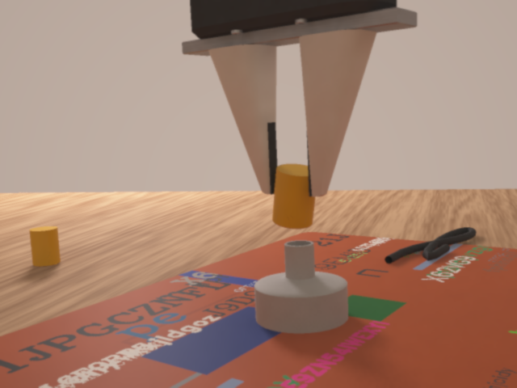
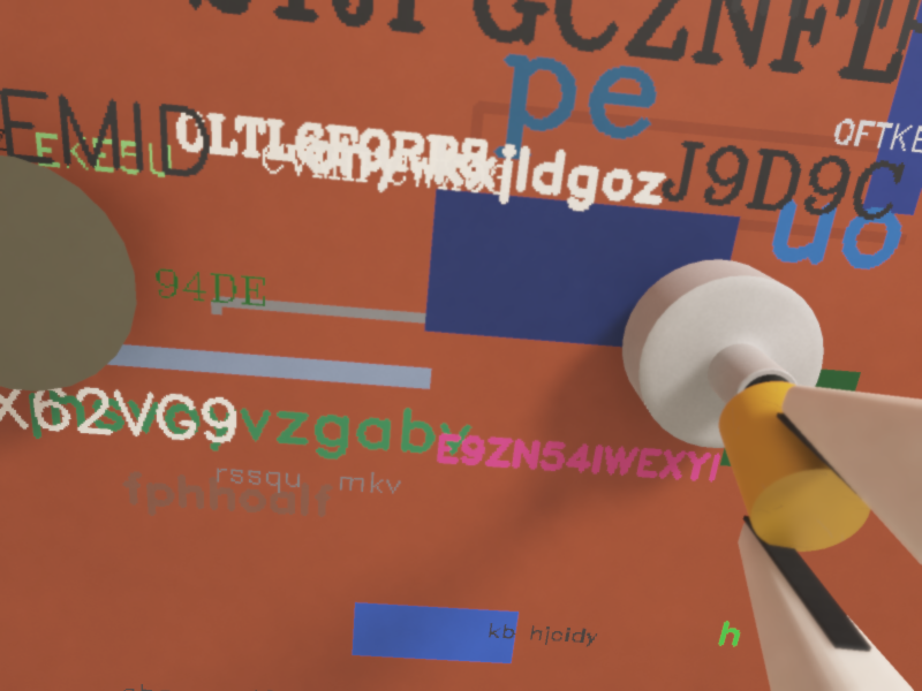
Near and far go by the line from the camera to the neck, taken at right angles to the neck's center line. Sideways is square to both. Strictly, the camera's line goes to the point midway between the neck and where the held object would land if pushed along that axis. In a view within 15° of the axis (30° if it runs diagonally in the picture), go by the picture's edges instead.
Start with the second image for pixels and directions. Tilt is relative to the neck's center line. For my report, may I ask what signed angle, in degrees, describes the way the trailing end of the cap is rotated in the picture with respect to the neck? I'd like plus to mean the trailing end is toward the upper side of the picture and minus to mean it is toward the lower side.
-13°
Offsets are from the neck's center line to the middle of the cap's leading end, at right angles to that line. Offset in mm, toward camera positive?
3.9 mm
